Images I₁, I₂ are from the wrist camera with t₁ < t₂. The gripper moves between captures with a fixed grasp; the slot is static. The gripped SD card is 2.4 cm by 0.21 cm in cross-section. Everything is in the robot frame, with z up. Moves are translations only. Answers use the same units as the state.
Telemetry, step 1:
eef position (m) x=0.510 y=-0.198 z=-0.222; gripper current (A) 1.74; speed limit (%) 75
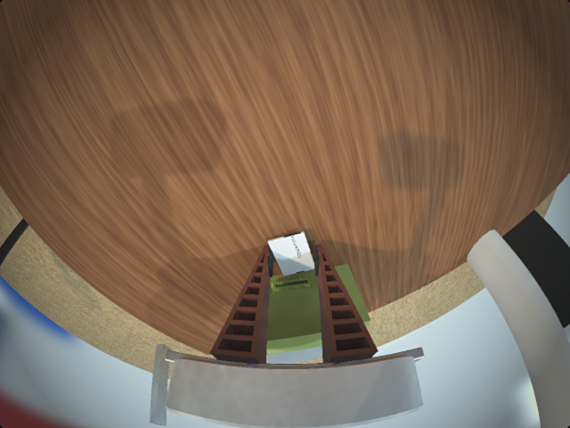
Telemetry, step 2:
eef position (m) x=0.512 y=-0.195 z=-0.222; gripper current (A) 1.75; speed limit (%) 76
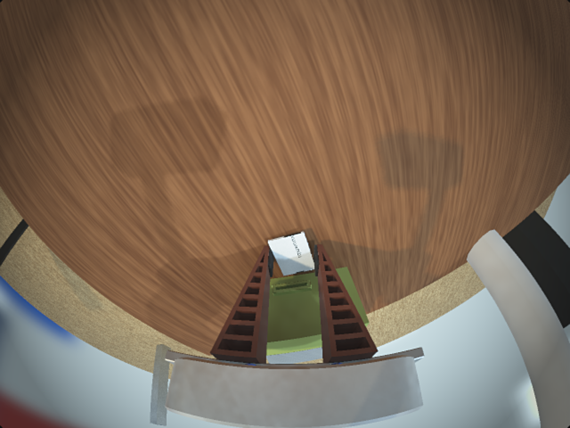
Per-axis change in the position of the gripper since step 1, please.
x=0.002 y=0.003 z=0.000
